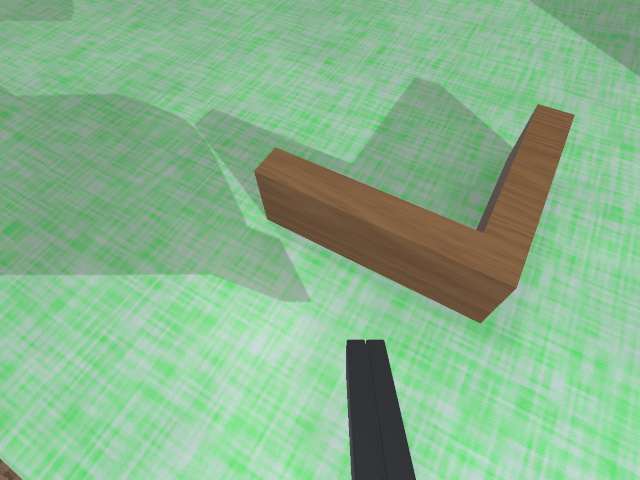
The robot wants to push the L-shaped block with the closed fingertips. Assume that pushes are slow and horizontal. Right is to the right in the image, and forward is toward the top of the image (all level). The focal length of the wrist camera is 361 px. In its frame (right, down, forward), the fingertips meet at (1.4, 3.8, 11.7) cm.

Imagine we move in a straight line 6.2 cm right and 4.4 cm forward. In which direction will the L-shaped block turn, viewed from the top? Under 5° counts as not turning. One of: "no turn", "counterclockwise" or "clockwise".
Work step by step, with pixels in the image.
The push goes from (364, 356) to (520, 239).
In the image, it goes mostly right.
The center of mass is at (437, 215). Projected to the push's height, it's at (441, 205).
The push's line passes below the center of mass.
Pushing right, below the center of mass, turns it counterclockwise.
Answer: counterclockwise

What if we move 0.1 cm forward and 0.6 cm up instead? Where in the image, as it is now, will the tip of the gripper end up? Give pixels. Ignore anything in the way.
(365, 348)
